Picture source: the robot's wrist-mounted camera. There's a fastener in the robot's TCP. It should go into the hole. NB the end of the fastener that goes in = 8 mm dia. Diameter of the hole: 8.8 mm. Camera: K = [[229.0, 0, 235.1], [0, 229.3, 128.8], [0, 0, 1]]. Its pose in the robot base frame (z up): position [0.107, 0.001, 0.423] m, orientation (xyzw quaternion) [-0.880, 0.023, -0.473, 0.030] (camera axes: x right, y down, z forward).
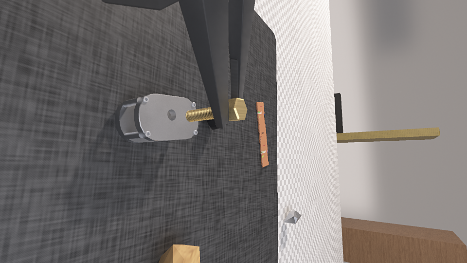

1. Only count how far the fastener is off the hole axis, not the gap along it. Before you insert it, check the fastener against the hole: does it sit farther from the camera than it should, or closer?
Closer
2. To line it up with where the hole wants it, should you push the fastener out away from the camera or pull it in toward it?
Push out
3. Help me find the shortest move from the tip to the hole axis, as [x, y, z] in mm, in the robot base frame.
[9.9, 4.4, 0.0]
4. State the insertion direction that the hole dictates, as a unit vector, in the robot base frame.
[0.00, 0.00, -1.00]
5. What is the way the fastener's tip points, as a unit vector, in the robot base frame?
[0.01, 0.01, -1.00]
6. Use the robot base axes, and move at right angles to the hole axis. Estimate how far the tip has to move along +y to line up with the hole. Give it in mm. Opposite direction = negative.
4.4
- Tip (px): x=189, y=116
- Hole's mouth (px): x=171, y=114
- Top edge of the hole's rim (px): x=170, y=109
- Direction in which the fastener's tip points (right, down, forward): [-0.83, 0.07, 0.56]
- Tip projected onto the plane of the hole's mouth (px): x=161, y=120
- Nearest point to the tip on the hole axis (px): x=198, y=110
